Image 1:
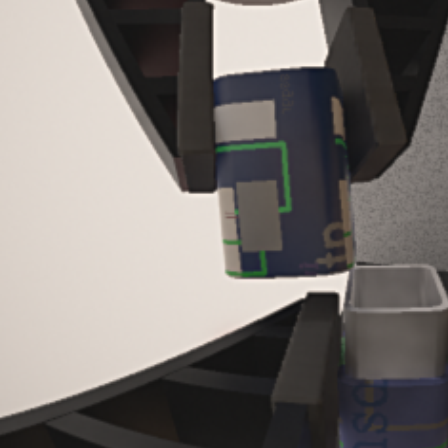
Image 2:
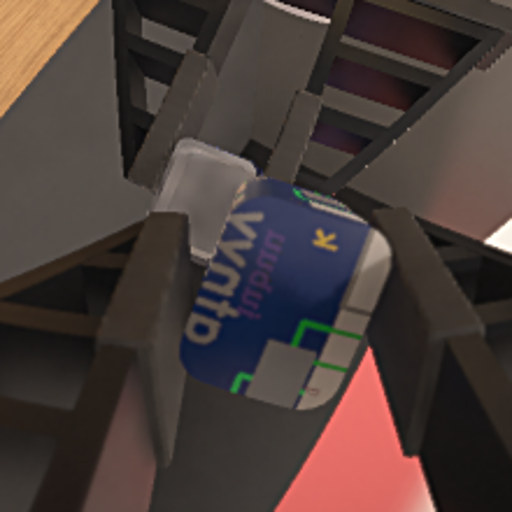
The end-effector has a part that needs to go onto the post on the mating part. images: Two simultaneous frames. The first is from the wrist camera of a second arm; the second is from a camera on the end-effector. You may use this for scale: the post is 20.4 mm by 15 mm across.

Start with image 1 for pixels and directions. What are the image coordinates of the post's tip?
[394, 285]
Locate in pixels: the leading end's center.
[297, 262]
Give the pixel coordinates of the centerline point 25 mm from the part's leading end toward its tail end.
[285, 115]
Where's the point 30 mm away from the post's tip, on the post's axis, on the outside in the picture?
[395, 96]
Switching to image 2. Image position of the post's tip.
[197, 202]
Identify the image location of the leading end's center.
[275, 254]
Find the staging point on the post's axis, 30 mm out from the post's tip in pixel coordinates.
[162, 193]
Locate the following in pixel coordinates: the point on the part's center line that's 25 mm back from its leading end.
[282, 298]
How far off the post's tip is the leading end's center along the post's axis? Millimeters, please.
2 mm
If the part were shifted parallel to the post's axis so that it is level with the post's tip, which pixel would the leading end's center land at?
[275, 253]
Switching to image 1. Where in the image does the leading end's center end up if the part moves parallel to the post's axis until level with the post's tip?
[298, 276]
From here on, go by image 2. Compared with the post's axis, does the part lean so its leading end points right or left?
Left
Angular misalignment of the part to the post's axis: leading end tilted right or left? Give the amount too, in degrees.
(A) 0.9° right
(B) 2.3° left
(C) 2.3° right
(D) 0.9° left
B
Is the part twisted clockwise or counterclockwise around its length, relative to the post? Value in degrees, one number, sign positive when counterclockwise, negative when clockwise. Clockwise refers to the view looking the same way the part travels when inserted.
1.2
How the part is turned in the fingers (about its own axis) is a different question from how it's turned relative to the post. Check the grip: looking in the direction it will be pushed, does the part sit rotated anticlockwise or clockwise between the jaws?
It sits rotated clockwise between the jaws.
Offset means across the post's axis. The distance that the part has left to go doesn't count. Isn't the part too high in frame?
No
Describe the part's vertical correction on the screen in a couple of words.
Move it up
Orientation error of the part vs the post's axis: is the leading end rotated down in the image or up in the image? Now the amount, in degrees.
Up, 9.2°
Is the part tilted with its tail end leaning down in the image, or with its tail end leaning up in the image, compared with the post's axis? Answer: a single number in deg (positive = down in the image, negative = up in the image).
9.2
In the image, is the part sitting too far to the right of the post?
Yes
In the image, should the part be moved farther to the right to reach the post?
No
